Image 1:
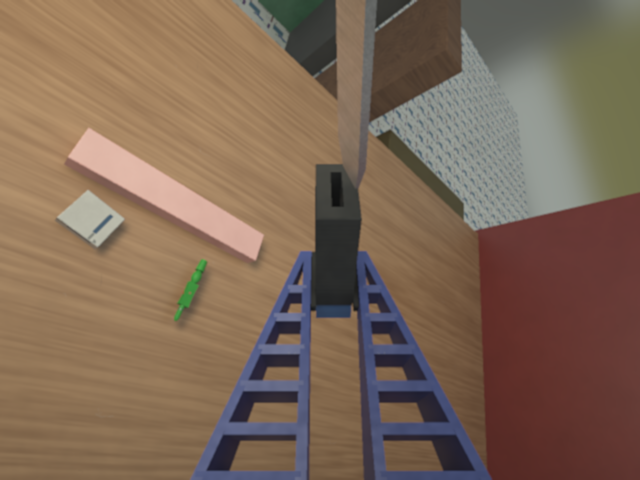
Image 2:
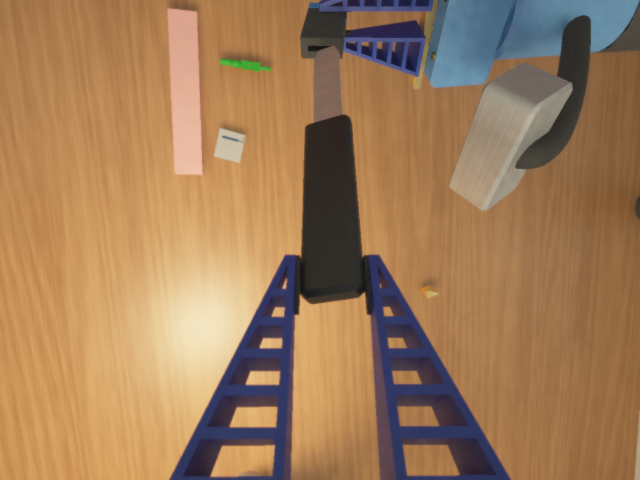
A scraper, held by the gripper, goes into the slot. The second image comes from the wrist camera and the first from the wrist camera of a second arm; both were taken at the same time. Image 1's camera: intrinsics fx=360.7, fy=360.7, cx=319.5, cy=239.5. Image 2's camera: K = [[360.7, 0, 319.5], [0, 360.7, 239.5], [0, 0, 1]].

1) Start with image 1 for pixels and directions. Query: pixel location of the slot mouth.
(336, 188)
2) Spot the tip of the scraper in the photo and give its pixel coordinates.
(350, 176)
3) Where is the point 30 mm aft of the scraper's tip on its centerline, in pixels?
(353, 58)
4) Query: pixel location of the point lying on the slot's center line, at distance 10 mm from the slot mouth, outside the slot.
(338, 157)
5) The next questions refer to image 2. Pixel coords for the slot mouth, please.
(321, 48)
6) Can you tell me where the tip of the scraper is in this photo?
(326, 48)
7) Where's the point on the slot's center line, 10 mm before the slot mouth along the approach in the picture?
(319, 57)
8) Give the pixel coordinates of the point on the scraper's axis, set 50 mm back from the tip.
(327, 105)
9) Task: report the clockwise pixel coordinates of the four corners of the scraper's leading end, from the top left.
(318, 50), (333, 45), (334, 47), (318, 52)
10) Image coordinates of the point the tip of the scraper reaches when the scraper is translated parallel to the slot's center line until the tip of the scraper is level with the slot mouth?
(327, 43)
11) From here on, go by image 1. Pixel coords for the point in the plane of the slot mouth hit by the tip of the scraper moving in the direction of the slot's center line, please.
(349, 196)
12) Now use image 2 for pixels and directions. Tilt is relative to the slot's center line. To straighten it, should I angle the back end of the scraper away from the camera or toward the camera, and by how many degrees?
Toward the camera, 2 degrees
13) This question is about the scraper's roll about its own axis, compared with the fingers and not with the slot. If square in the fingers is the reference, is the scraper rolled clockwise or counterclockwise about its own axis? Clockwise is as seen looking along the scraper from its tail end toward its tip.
Counterclockwise
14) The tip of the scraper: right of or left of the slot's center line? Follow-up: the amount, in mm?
Right, 3 mm
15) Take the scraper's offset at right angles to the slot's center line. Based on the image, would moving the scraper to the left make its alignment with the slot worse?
No
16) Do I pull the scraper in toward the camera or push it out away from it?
Push it out away from the camera, 4 mm.
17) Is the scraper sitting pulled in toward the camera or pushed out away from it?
Pulled in toward the camera, 4 mm.
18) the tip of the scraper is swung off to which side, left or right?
left
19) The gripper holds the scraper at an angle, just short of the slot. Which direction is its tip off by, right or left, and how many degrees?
Left, 6 degrees
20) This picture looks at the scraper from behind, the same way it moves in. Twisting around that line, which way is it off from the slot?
Counterclockwise.
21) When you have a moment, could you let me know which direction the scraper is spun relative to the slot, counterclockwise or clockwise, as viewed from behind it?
Counterclockwise
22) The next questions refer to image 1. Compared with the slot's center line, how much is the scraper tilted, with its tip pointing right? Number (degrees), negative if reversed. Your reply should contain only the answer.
2
